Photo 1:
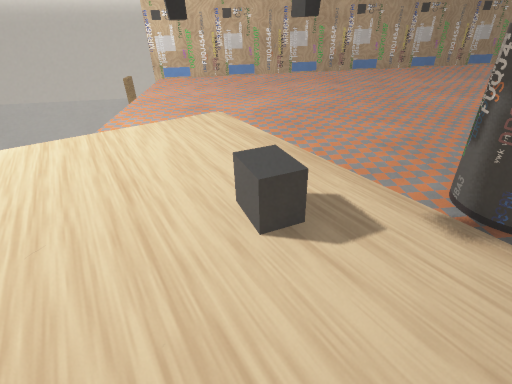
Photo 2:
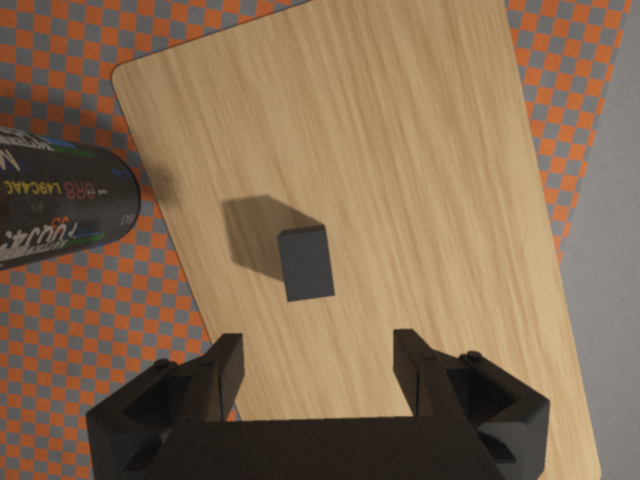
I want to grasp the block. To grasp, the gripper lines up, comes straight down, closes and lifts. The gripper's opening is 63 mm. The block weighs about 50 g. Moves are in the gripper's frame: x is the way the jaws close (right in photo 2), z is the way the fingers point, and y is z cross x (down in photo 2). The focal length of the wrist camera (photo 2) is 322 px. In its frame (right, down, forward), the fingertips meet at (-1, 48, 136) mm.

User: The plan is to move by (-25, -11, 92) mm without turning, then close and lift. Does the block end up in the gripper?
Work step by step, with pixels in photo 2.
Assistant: Open fingertips: (235, 275) and (325, 273)
Their height above the table: 25 mm
Way in: a finger hits the block at (326, 264).
Answer: No.

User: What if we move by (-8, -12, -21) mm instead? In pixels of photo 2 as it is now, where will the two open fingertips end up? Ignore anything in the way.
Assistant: (205, 353) and (383, 348)

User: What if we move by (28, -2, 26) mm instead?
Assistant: (310, 322) and (435, 319)

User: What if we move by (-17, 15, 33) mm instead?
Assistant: (227, 350) and (346, 347)

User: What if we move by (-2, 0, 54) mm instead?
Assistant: (260, 308) and (367, 306)

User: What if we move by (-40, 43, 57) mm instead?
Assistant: (203, 375) and (306, 372)

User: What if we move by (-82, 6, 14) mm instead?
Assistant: (73, 355) and (210, 352)

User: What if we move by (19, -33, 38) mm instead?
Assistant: (292, 257) and (412, 255)
